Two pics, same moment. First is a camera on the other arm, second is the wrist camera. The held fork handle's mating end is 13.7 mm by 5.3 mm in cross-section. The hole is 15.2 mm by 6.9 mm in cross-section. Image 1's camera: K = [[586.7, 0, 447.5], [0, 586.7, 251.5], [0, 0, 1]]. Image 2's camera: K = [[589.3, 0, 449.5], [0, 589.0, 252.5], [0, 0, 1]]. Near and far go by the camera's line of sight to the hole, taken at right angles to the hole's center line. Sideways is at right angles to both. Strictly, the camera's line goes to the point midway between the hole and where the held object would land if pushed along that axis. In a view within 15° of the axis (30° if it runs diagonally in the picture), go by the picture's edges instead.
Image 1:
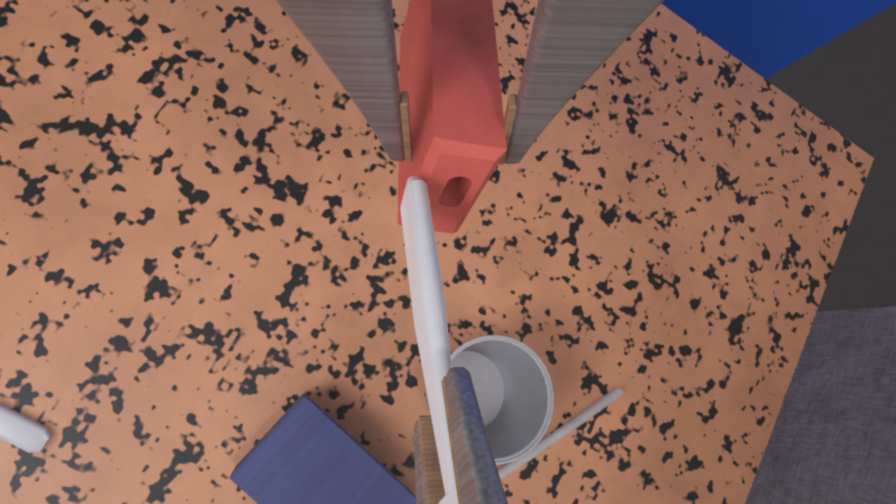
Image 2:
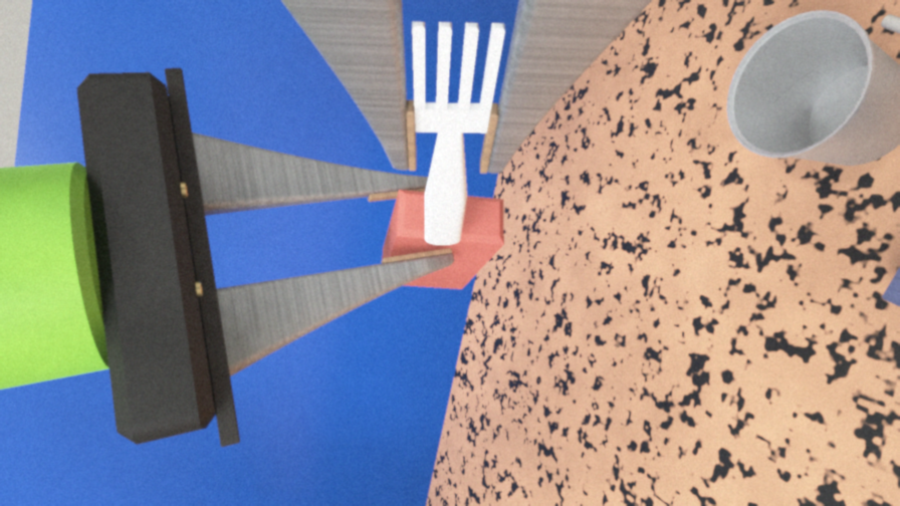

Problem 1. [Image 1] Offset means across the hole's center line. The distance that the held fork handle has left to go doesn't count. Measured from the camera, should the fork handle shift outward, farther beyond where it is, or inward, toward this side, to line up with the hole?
Outward
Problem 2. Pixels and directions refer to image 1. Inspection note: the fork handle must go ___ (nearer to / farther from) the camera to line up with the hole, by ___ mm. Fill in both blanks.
Farther from, 4.5 mm
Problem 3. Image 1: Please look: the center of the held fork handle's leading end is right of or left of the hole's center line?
Left
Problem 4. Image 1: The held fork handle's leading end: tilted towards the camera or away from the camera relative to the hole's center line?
Away
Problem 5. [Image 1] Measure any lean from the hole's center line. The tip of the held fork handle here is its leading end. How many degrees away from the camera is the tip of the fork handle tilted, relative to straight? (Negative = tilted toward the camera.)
7°
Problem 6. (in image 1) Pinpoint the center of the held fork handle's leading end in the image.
(411, 186)
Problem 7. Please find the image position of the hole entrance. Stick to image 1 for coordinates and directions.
(454, 192)
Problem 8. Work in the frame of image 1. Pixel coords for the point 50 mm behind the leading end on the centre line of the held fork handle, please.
(435, 354)
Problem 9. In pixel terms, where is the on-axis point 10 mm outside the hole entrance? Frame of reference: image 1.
(455, 223)
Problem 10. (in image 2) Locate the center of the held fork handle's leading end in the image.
(442, 240)
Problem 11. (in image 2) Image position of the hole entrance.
(445, 211)
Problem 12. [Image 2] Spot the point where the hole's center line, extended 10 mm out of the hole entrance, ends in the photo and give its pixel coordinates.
(450, 202)
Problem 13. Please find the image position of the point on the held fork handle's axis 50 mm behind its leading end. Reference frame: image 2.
(447, 180)
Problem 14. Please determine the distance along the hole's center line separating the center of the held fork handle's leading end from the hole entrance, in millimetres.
0.8 mm
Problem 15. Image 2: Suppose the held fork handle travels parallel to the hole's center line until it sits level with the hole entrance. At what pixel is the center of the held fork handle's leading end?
(442, 241)
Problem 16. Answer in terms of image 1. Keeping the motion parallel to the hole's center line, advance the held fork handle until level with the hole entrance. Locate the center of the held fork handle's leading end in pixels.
(411, 183)
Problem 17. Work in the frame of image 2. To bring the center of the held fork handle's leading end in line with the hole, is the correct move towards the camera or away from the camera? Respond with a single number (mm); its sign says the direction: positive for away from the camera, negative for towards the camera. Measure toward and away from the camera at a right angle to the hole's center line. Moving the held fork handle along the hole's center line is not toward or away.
+11.7
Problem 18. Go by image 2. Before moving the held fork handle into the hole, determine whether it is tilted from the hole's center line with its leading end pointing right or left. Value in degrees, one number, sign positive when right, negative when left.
+9
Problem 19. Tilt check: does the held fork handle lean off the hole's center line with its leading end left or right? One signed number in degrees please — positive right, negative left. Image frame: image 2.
+9
